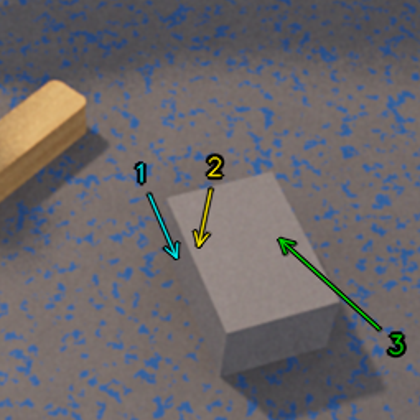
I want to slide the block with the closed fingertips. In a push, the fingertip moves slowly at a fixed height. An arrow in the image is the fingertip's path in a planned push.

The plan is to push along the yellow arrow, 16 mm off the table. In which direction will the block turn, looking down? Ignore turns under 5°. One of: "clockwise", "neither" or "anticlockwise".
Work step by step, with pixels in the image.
The push goes from [210, 189] to [198, 245].
In the image, it goes mostly down.
The center of mass is at [246, 272]. Projected to the push's height, it's at [245, 276].
The push's line passes left of the center of mass.
Pushing down, left of the center of mass, turns it counterclockwise.
Answer: anticlockwise
